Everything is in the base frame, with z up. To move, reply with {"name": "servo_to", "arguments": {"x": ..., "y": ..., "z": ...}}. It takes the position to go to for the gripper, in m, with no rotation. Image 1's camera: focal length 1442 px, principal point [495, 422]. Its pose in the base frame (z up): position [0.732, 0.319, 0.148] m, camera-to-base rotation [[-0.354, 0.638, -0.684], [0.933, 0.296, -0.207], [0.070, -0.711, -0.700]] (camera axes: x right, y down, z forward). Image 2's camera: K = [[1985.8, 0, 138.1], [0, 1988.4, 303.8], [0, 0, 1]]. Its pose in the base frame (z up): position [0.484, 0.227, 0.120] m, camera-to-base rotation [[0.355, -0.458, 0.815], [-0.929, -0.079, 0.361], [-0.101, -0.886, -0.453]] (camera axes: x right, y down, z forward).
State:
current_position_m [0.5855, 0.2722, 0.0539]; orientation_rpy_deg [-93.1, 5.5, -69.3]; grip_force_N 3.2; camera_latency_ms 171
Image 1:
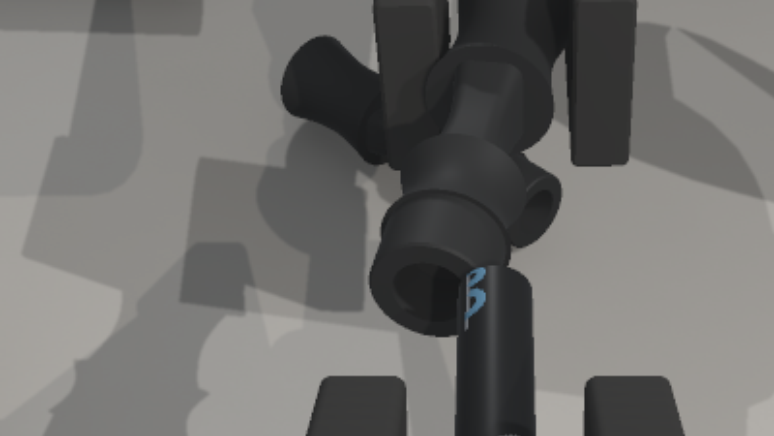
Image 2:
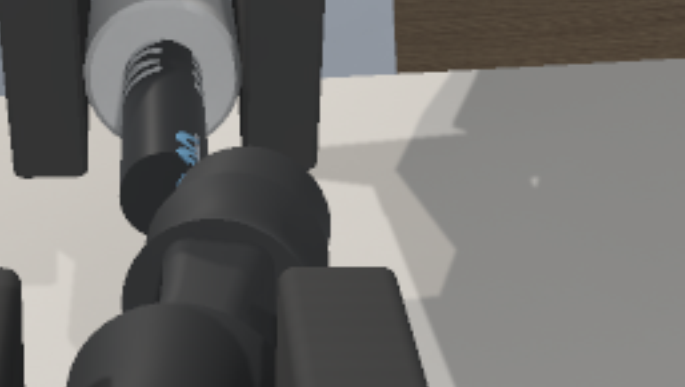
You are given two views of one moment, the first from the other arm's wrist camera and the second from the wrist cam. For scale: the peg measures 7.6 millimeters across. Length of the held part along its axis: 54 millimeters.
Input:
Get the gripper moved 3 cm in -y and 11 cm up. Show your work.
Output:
Now at [0.5855, 0.2722, 0.0539]
Move by [0.0000, -0.0300, 0.1100]
x: 0.5855 + 0.0000 = 0.5855
y: 0.2722 - 0.0300 = 0.2422
z: 0.0539 + 0.1100 = 0.1639
Answer: {"name": "servo_to", "arguments": {"x": 0.5855, "y": 0.2422, "z": 0.1639}}
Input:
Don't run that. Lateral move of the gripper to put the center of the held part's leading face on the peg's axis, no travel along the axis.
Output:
{"name": "servo_to", "arguments": {"x": 0.5832, "y": 0.2785, "z": 0.0561}}
